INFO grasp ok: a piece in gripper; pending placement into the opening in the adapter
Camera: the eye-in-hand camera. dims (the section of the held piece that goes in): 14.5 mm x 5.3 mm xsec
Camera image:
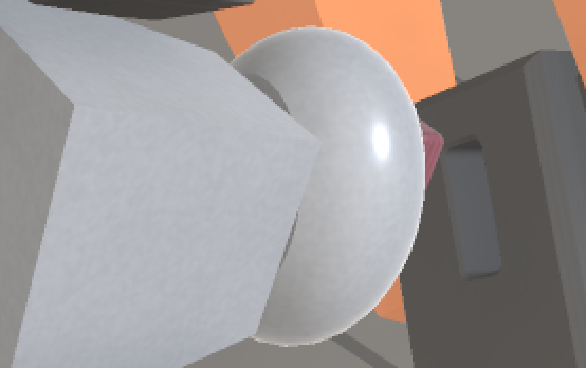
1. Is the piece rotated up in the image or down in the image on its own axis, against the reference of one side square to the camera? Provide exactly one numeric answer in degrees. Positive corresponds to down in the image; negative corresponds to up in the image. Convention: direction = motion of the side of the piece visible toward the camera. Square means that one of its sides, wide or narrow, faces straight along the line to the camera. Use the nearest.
30.3

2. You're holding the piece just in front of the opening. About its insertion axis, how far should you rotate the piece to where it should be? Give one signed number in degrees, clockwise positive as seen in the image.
-42.8°

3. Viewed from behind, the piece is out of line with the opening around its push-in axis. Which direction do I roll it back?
Counterclockwise

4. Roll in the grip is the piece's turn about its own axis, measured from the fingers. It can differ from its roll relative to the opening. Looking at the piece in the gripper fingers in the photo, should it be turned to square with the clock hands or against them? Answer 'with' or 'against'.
against

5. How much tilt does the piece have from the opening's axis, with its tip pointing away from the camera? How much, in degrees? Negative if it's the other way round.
0.0

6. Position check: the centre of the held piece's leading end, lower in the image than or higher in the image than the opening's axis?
Higher

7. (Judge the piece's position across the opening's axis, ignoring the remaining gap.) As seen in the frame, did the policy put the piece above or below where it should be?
Above

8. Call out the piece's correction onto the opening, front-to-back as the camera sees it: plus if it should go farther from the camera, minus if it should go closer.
+4 mm

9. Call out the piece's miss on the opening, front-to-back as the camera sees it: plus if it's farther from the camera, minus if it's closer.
-4 mm

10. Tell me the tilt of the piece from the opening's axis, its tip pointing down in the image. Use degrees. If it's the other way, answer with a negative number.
0.0

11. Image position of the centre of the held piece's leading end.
[407, 186]

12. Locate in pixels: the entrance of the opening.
[470, 208]

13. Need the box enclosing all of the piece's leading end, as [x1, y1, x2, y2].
[371, 115, 445, 256]

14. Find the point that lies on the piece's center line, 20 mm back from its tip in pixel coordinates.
[248, 190]

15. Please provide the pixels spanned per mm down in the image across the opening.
9.1

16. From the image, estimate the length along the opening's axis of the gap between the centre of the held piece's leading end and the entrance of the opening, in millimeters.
13

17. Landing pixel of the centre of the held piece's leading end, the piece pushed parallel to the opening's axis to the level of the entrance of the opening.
[496, 184]

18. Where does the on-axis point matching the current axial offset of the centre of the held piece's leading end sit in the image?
[382, 211]
